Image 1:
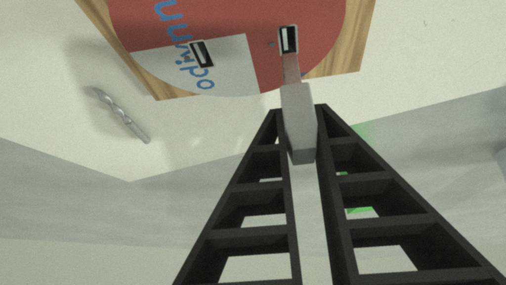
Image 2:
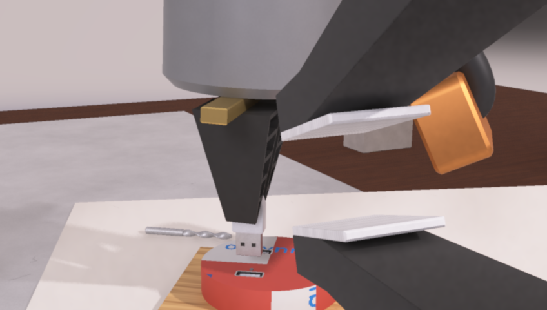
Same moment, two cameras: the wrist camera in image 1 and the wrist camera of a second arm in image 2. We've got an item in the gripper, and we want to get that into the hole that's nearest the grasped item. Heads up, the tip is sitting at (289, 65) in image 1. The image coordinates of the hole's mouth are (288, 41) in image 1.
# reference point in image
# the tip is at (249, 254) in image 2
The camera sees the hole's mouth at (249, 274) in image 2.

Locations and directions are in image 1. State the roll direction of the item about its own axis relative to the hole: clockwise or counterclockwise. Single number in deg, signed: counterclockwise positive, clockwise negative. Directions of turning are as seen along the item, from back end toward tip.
-3
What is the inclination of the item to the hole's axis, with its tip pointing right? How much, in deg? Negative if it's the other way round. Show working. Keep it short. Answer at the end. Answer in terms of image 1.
Tip at (289, 65)
30 mm back along its center line: (303, 153)
If it were straight, that would be at (300, 153)
The difference has a component of 2.6 px right
At about 3.75 px/mm, that's 2.6 / 3.75 = 0.7 mm
Its back end leans asin(0.7 / 30) = 1° that way, so its tip points left
Answer: -1
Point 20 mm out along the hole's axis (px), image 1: (295, 91)
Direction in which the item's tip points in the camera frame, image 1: [-0.08, -0.89, 0.44]
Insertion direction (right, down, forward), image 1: [-0.05, -0.90, 0.44]
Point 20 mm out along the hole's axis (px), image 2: (249, 234)
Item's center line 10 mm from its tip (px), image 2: (249, 234)
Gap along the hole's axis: 9.8 mm
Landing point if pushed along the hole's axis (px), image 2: (249, 273)
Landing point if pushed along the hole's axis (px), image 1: (285, 42)
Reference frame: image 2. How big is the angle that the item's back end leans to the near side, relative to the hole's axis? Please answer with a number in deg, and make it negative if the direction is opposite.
+1
